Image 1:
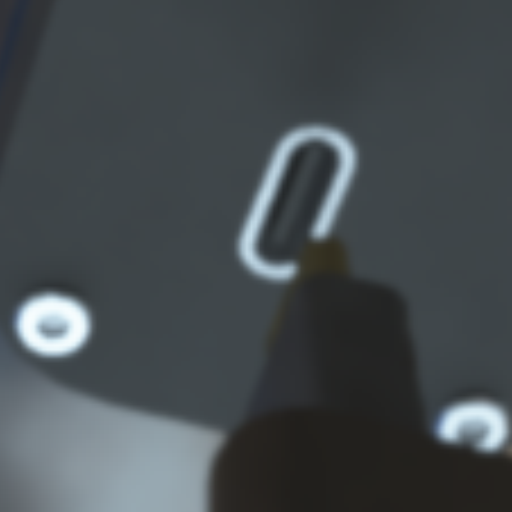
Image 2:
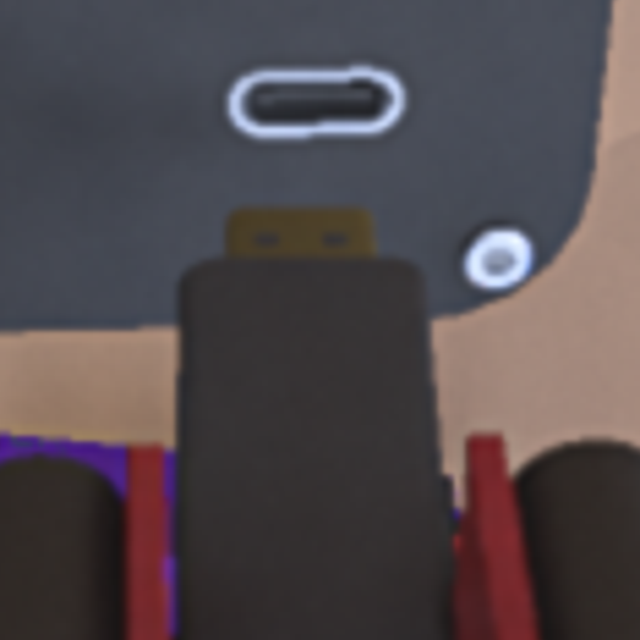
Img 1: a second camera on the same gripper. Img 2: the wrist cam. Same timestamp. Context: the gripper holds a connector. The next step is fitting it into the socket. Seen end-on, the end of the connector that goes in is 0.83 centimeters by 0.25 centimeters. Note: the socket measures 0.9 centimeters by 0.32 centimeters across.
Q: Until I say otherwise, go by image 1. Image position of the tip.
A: [305, 297]
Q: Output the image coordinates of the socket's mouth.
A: [297, 203]
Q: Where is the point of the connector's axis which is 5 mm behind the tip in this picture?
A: [312, 353]
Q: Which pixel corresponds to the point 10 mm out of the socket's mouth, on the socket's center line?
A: [304, 313]
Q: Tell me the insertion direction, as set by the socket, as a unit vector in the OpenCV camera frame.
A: [-0.02, -0.70, 0.71]
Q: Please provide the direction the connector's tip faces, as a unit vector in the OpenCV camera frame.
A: [-0.05, -0.68, 0.73]
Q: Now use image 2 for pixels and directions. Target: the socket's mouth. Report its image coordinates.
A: [315, 102]
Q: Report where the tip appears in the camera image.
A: [299, 222]
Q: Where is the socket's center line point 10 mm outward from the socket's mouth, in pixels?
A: [326, 206]
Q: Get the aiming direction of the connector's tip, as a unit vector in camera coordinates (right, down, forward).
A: [0.02, -0.69, 0.72]
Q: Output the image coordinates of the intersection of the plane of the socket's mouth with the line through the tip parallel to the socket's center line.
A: [289, 110]
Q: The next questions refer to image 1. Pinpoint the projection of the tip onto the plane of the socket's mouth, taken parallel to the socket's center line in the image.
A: [297, 179]
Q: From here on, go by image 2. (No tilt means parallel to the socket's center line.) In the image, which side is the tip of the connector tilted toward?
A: Right
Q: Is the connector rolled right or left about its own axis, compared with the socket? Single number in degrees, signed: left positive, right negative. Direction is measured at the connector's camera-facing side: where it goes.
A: 0
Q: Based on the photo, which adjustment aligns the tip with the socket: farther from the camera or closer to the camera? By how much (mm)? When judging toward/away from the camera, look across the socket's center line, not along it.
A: 0 mm
